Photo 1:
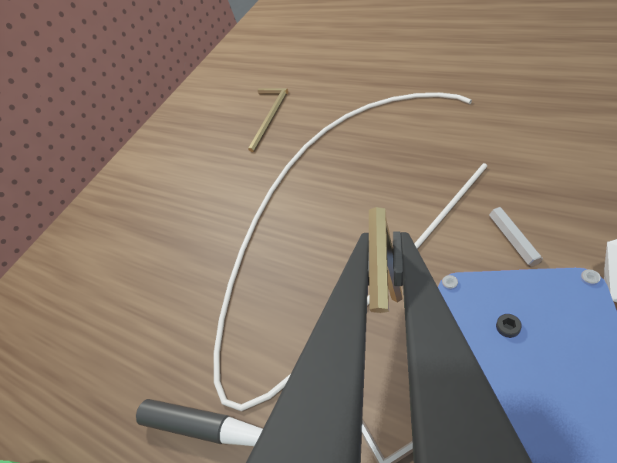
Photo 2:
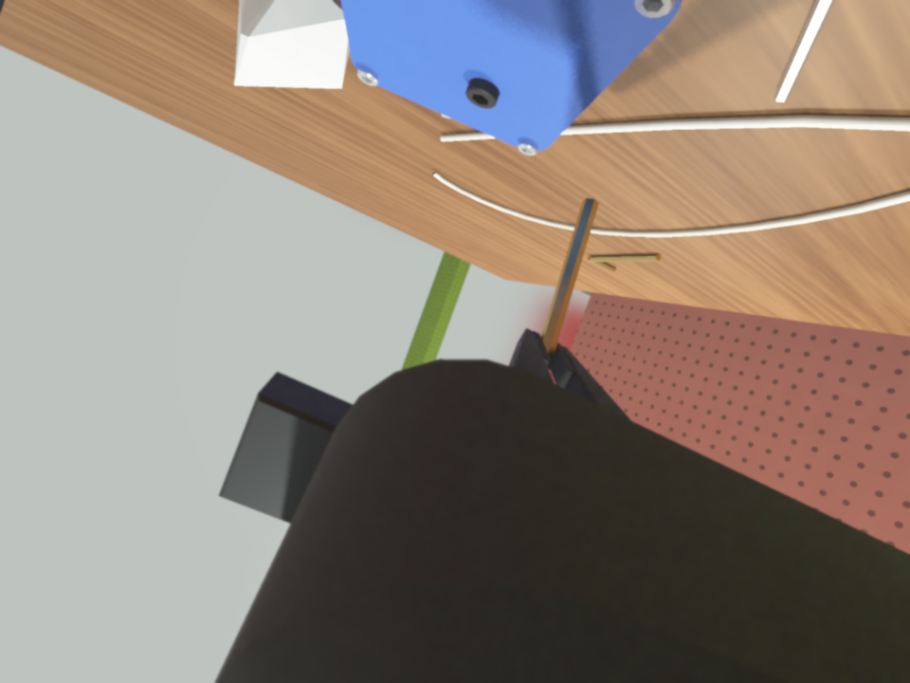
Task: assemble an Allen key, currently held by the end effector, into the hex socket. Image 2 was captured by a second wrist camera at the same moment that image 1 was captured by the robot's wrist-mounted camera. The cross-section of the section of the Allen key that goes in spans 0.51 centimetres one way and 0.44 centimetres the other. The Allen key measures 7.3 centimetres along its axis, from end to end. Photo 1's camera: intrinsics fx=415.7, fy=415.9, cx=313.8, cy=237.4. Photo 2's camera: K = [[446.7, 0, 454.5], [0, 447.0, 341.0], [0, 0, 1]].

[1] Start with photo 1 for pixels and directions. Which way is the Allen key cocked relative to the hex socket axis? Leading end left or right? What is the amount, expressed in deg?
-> left, 1°

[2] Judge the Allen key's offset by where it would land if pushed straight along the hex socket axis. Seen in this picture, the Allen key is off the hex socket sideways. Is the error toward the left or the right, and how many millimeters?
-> Toward the left, 44 mm

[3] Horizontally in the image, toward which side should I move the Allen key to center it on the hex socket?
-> The right.

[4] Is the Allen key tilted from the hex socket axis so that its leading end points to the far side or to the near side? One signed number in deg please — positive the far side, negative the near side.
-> 11

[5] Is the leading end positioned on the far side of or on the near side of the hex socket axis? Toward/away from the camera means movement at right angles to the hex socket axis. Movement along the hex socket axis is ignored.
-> far side

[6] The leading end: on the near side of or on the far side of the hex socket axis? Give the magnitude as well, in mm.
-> far side, 2 mm
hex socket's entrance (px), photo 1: (509, 323)
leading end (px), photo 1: (397, 296)
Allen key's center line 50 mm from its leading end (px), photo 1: (385, 249)
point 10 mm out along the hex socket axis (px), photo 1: (512, 312)
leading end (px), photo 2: (591, 201)
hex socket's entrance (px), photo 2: (480, 99)
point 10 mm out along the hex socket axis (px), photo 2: (467, 133)
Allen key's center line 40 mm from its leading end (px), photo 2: (554, 320)
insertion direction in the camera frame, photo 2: [0.34, -0.94, -0.03]
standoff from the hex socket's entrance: 10 mm
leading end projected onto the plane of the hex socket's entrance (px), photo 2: (602, 169)
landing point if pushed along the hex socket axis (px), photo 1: (399, 308)
